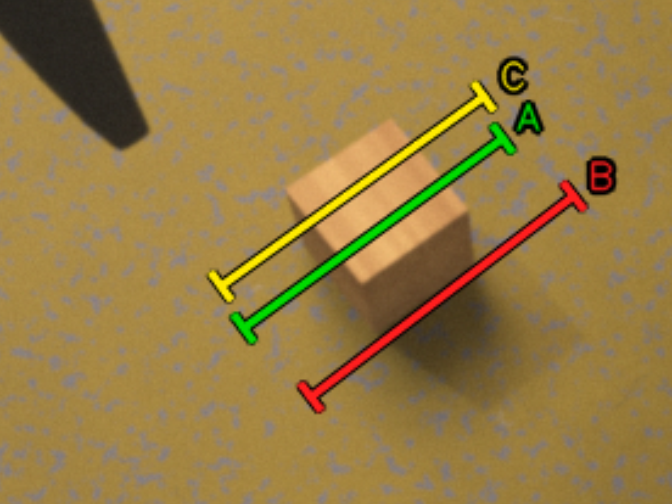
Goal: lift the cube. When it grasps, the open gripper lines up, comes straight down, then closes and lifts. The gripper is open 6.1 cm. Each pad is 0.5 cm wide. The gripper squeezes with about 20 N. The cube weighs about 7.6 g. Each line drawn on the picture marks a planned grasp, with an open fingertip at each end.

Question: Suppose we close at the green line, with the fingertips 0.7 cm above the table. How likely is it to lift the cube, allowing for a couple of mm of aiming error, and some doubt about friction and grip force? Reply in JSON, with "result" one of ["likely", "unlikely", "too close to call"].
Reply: {"result": "likely"}
